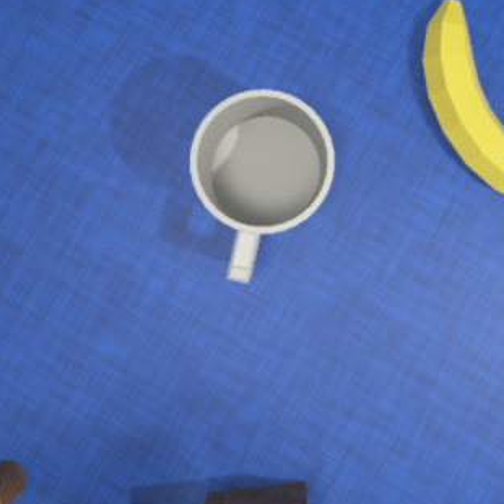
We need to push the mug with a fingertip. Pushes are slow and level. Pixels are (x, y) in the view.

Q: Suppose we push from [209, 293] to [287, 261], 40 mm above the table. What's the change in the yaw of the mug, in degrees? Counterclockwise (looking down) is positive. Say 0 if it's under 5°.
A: 24
